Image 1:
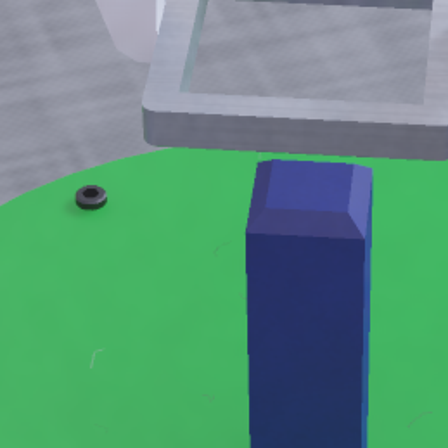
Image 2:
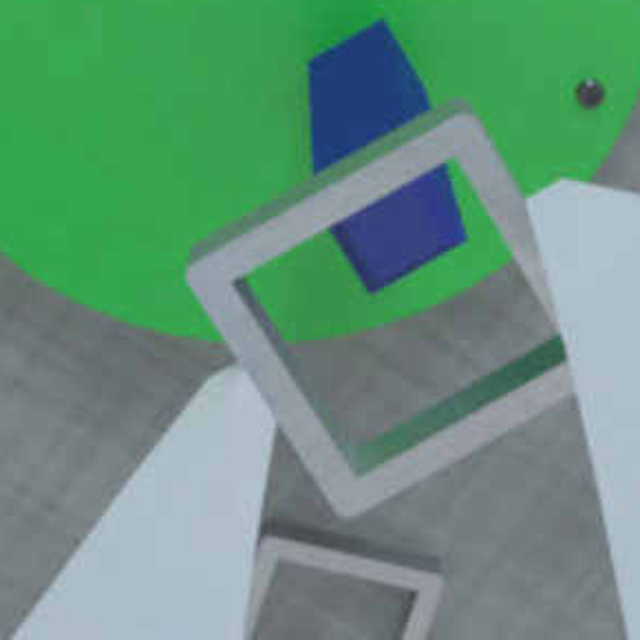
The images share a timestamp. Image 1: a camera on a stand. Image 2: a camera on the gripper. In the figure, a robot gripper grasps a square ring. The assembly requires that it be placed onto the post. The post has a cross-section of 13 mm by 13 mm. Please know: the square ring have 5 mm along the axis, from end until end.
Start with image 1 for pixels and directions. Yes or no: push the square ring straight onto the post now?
Yes. It's lined up and straight, so slide it straight on.
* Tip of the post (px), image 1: (310,185)
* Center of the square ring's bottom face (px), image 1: (311,67)
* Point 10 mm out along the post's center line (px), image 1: (310,109)
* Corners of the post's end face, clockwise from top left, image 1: (273,159), (354,163), (348,212), (265,207)
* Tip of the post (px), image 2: (393,231)
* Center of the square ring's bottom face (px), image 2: (400,295)
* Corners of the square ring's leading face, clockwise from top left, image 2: (183,247), (463,90), (609,341), (341,492)
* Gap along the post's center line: 1.47 cm
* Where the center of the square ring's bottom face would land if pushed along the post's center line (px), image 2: (389,225)
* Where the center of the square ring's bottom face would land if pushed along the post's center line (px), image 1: (311,180)
